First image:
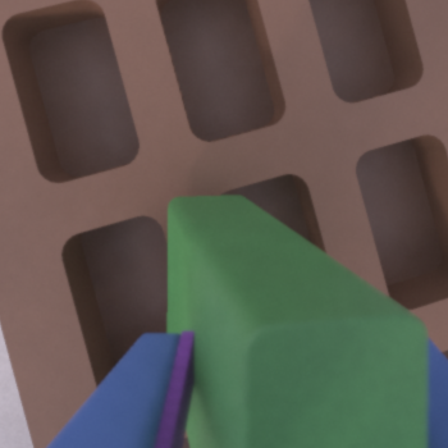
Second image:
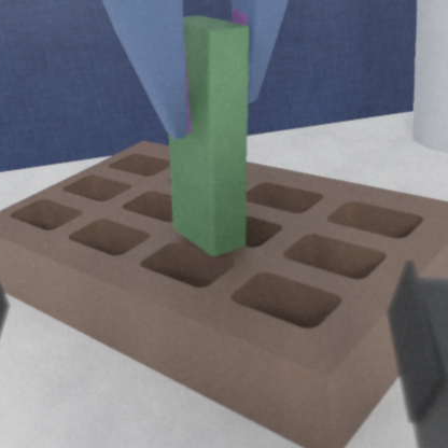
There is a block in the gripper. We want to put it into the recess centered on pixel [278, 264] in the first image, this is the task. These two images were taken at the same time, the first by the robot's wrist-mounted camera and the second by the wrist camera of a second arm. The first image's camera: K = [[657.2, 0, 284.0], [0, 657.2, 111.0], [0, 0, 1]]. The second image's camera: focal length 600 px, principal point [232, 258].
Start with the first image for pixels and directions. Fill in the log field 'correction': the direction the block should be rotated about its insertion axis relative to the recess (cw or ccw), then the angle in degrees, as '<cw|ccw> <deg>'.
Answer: ccw 15

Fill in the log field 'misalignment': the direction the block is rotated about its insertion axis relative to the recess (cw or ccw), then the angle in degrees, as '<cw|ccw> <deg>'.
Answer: cw 15

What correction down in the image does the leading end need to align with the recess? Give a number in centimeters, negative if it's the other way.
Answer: -0.07

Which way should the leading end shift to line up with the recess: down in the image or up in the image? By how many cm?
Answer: up, 0.07 cm

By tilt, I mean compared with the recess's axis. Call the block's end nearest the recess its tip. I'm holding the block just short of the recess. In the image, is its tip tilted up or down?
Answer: Up

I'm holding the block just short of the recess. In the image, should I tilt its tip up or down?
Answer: Down

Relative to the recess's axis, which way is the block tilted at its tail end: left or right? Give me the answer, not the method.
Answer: right

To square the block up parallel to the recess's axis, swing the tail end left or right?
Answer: left

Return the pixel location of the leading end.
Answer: [208, 271]

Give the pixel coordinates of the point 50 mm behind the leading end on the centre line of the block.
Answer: [262, 368]

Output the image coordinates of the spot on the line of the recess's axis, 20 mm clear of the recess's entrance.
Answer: [292, 286]

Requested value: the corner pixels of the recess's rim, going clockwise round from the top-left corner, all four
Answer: [208, 196], [303, 169], [347, 330], [253, 361]

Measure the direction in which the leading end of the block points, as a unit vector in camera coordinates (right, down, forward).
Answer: [-0.25, 0.00, 0.97]

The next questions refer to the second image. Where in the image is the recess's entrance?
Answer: [237, 227]

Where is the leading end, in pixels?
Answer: [208, 236]

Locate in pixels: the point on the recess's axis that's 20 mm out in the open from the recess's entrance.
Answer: [231, 183]

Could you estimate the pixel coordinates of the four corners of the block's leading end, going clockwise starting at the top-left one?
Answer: [171, 227], [204, 217], [247, 245], [213, 257]

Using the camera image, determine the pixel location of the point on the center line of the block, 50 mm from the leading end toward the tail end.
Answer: [206, 110]

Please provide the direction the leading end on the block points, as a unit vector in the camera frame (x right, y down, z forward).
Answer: [0.00, 0.87, 0.49]

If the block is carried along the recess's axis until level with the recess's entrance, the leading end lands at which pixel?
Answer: [209, 241]

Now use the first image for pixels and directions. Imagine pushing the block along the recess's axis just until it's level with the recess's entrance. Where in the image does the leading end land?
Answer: [208, 269]

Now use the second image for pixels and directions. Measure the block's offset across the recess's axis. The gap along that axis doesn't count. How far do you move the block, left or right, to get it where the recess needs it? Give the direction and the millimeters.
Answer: 12.0 mm right

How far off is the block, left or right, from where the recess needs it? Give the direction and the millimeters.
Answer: 12.0 mm left
